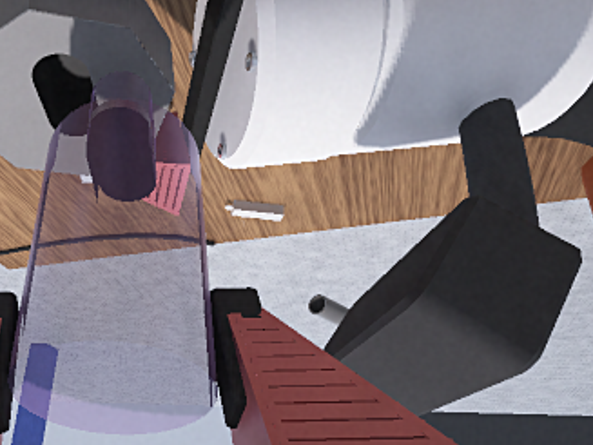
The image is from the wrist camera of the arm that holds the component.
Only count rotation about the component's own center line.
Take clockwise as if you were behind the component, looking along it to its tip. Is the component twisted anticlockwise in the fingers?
Yes
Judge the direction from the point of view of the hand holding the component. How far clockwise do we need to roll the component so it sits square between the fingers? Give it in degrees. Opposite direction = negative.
9
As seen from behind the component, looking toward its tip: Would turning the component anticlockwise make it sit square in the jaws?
No
